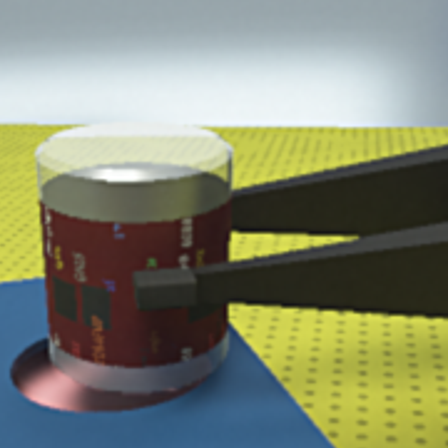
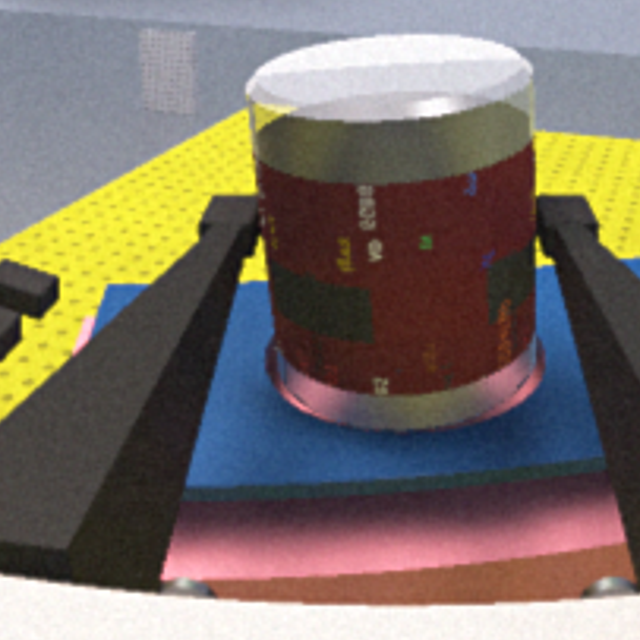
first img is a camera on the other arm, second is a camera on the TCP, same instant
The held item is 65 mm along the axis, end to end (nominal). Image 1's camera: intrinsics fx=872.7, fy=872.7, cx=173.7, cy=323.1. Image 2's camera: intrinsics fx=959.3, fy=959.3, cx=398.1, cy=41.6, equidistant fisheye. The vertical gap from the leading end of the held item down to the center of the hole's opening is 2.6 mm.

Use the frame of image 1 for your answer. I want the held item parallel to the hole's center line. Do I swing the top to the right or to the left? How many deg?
left, 1 deg

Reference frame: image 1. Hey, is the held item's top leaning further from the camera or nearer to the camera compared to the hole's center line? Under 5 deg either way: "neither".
neither

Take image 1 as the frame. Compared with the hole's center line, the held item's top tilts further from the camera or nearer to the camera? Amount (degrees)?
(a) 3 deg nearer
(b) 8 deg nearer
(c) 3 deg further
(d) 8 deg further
a
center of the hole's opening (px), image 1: (112, 362)
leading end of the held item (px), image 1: (139, 352)
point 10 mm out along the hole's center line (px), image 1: (110, 333)
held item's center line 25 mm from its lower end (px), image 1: (137, 277)
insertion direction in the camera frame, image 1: [0.03, 0.92, 0.40]
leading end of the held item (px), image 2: (408, 362)
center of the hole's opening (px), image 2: (405, 352)
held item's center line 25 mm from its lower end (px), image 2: (401, 257)
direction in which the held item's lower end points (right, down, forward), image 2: [0.06, 0.97, 0.23]
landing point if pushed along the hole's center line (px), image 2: (407, 372)
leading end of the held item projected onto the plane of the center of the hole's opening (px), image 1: (139, 359)

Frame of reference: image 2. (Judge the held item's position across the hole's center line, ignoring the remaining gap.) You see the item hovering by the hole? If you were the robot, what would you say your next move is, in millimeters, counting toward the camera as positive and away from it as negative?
-8.5 mm

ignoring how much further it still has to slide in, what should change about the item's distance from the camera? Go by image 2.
make it farther
